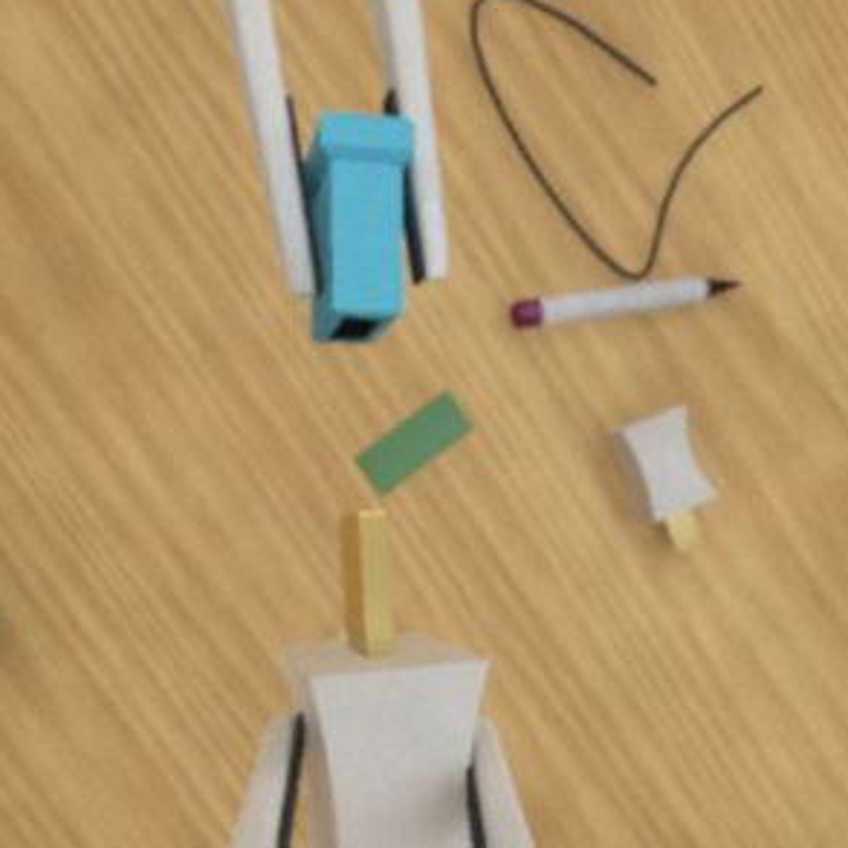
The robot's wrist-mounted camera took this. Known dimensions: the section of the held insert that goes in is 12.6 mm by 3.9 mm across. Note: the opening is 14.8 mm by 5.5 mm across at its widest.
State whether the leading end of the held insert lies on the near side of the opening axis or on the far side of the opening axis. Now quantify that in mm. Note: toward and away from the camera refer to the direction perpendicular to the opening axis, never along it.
4 mm to the near side
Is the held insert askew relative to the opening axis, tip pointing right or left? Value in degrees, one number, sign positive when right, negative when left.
-3
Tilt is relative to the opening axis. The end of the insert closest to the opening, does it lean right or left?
It leans left.
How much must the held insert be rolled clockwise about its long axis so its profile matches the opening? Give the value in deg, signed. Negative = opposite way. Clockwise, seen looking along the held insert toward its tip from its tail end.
-1
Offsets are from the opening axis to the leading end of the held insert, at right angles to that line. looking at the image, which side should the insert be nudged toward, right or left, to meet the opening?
left
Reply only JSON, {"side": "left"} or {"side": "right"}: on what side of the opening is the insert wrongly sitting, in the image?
{"side": "right"}
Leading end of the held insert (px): [362, 512]
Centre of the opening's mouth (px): [354, 329]
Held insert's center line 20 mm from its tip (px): [372, 664]
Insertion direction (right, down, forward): [-0.02, -1.00, 0.01]
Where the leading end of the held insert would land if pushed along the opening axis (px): [359, 322]
